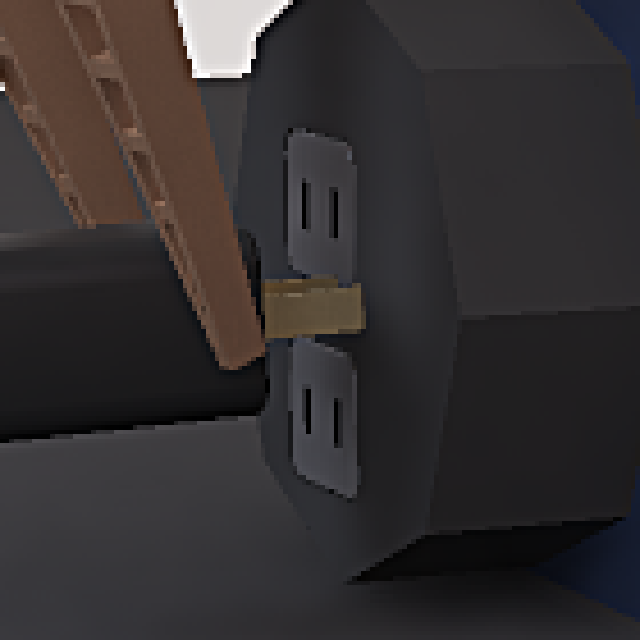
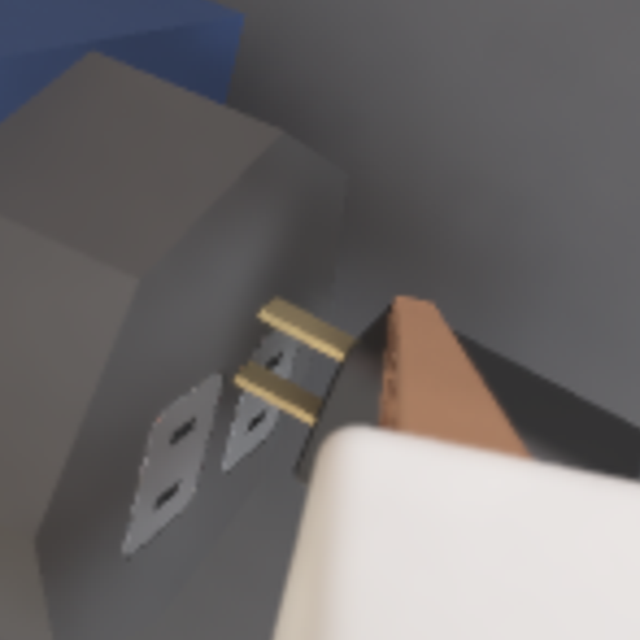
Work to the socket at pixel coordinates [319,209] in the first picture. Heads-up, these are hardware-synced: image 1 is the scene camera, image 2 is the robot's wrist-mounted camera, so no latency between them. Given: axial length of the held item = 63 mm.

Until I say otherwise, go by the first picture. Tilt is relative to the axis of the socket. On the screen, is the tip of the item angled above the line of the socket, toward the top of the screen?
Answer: Yes
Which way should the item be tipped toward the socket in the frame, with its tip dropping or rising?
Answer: dropping
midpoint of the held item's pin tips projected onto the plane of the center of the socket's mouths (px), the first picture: [370, 300]
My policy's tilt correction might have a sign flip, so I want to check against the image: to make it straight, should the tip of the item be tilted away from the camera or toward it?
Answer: The tip should be tilted away from the camera.
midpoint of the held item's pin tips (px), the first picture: [351, 302]
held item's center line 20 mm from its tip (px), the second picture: [362, 397]
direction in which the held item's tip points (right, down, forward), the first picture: [0.93, -0.13, 0.35]
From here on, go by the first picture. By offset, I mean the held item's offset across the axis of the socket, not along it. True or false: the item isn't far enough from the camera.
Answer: True
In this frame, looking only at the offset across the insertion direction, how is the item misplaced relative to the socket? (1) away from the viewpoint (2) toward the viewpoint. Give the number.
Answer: 2
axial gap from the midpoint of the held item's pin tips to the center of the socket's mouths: 3 mm
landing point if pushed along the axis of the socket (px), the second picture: [236, 331]
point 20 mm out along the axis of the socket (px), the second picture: [283, 517]
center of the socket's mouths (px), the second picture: [175, 464]
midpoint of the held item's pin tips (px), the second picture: [253, 339]
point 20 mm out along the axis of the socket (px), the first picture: [195, 215]
